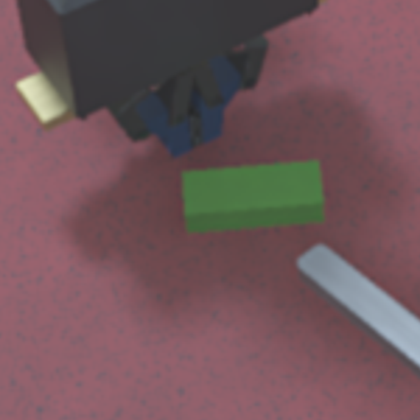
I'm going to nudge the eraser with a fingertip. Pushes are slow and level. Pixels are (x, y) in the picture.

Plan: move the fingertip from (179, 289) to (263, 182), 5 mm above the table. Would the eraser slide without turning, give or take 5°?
No
